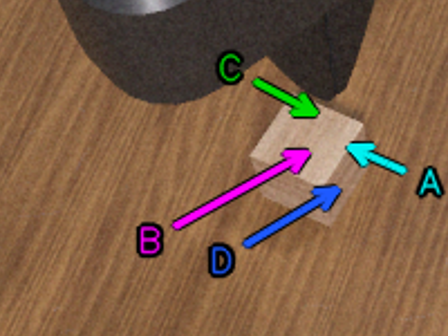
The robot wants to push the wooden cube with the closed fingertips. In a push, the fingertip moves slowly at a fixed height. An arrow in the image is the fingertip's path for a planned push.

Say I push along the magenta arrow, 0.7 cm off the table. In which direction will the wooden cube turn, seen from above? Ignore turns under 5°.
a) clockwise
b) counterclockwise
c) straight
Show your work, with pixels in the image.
The push goes from [176, 225] to [306, 153].
In the image, it goes mostly right.
The center of mass is at [312, 160]. Projected to the push's height, it's at [314, 172].
The push's line passes above the center of mass.
Pushing right, above the center of mass, turns it clockwise.
Answer: a
